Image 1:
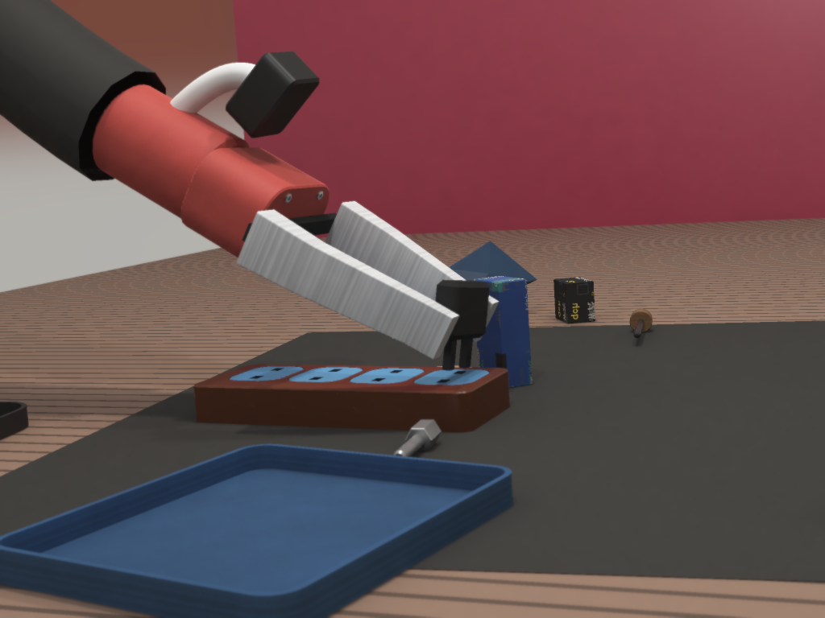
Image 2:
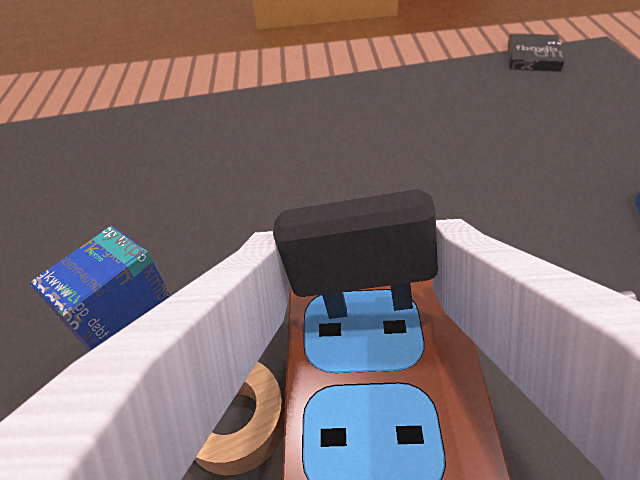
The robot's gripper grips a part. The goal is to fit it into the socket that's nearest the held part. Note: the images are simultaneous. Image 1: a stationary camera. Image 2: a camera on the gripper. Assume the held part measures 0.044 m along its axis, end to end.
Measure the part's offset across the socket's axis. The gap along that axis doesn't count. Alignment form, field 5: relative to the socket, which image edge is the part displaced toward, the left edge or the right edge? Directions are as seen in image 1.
Right edge
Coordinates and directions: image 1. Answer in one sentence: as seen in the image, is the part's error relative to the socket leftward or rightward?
Its error is rightward.
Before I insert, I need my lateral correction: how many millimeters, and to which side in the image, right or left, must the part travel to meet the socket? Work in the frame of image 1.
2.6 mm, left
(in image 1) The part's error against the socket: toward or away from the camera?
Toward
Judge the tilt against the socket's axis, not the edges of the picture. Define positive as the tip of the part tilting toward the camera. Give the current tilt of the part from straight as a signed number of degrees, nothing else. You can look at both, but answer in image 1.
5
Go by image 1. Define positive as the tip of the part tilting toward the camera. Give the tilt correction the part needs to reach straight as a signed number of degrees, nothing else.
-5
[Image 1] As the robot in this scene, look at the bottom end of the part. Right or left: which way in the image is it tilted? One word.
left
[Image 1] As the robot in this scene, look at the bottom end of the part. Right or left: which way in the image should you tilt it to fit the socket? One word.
right
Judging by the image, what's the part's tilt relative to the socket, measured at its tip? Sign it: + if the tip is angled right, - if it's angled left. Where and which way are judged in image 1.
-9°
